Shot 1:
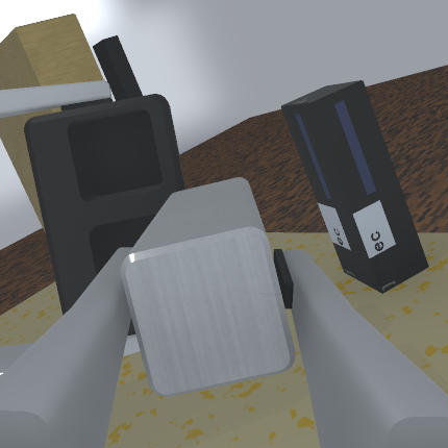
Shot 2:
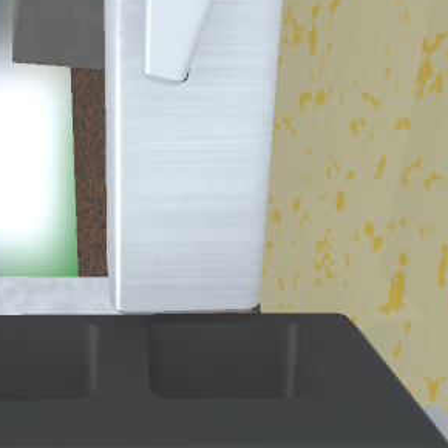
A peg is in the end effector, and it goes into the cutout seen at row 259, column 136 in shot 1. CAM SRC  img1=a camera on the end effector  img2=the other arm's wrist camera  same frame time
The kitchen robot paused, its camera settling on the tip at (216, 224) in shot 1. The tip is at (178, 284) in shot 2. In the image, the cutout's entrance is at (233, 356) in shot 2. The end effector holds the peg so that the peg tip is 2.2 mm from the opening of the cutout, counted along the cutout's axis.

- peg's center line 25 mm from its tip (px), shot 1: (214, 243)
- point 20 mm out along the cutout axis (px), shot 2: (238, 240)
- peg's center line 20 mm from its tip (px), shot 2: (180, 189)
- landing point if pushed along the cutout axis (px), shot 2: (177, 294)
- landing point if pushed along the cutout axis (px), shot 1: (215, 223)
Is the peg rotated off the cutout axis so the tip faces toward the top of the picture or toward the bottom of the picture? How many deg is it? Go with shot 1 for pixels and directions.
1° up
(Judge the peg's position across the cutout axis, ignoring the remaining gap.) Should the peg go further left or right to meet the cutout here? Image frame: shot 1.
left
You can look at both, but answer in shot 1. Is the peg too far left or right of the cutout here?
right
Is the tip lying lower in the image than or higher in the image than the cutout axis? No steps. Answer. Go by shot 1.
higher
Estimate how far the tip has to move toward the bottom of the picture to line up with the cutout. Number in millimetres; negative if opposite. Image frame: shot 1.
12.4
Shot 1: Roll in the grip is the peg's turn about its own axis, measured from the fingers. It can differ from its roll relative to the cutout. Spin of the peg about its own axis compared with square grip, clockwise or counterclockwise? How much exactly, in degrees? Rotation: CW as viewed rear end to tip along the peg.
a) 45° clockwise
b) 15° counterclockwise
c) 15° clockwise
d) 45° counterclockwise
b
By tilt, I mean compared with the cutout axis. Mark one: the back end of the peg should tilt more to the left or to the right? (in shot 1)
right
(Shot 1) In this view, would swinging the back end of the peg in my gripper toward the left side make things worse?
Yes
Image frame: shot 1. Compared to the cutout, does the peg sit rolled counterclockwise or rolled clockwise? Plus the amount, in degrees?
3° counterclockwise
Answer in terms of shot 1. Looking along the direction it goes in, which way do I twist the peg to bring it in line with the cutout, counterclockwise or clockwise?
Twist it 3° clockwise.
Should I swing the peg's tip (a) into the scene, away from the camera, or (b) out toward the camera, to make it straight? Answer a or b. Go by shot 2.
b
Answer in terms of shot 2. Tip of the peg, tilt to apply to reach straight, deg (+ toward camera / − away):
5°
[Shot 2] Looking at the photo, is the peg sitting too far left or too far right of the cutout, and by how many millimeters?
Too far left, 10.4 mm
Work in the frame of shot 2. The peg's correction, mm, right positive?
10.4 mm
